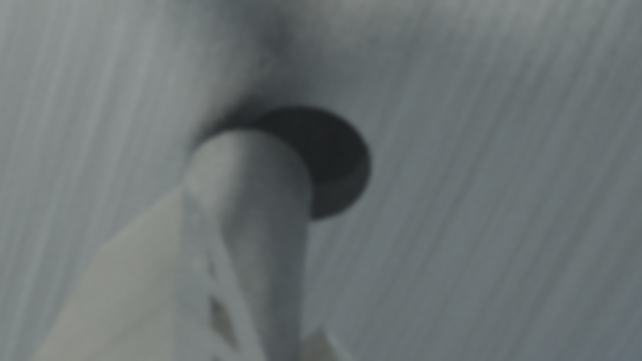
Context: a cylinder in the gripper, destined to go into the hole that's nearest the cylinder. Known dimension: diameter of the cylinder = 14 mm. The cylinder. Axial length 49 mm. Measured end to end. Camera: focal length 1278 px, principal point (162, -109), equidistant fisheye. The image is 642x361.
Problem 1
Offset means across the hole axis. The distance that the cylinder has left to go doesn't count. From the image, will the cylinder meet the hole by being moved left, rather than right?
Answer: No
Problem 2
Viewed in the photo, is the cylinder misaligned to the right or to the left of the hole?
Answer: Left
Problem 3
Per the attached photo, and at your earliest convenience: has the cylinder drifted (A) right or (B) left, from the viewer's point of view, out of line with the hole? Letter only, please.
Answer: B
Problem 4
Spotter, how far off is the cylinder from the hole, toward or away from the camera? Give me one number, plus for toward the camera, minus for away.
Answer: -1.2 mm
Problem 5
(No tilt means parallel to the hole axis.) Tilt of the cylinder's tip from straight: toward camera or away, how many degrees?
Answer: Away, 9.9°
